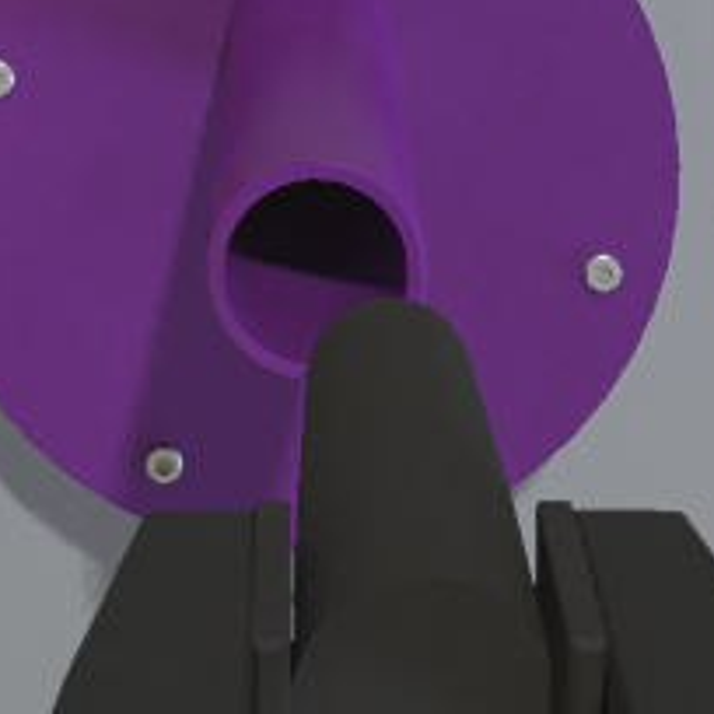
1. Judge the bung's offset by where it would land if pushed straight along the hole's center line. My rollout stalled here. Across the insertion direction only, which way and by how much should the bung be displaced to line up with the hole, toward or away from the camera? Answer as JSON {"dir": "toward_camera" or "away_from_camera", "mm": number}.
{"dir": "toward_camera", "mm": 4}
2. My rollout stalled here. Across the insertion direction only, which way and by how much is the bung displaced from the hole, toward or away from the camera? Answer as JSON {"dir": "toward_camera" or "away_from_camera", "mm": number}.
{"dir": "away_from_camera", "mm": 4}
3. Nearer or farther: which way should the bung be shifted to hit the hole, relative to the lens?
Nearer
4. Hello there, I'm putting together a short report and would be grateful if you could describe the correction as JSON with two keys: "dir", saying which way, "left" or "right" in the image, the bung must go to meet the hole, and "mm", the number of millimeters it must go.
{"dir": "left", "mm": 5}
